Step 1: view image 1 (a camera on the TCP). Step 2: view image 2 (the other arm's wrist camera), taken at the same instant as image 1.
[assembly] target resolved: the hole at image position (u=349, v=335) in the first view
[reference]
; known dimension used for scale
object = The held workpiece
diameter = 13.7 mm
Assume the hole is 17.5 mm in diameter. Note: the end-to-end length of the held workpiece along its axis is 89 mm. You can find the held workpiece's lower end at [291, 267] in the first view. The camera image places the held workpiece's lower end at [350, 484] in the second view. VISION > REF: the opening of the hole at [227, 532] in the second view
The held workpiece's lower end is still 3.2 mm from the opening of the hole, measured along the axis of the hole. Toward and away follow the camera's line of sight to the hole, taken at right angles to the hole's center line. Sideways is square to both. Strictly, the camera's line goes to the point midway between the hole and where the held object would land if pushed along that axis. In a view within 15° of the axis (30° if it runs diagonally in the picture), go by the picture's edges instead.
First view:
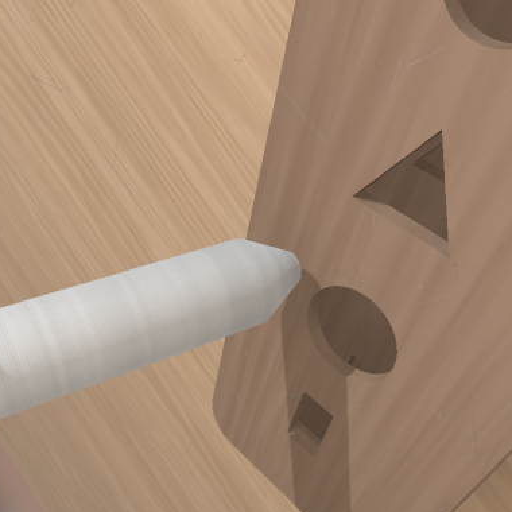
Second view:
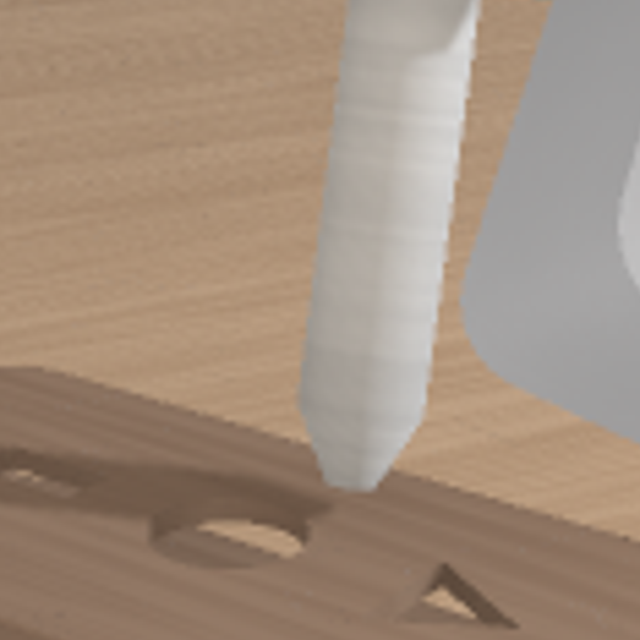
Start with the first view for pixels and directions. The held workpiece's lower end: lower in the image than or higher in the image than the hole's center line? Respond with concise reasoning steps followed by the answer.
Tip at [291, 267], hole at [349, 335]
Gap along the axis ≈ 3.2 mm
Pushed straight in, it lands at [303, 260]
Its miss has a component of 87.8 px up in the image
Scale that way ≈ 6.17 px/mm
Offset = 87.8 / 6.17 = 14.2 mm
Final answer: higher
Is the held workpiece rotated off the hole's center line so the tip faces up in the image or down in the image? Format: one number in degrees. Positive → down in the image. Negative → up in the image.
12
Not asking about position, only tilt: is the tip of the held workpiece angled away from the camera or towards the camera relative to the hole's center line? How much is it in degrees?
towards, 8°
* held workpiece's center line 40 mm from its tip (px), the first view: [46, 347]
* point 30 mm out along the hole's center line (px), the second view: [227, 264]
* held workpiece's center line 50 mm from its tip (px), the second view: [411, 20]
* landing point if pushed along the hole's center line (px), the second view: [349, 511]
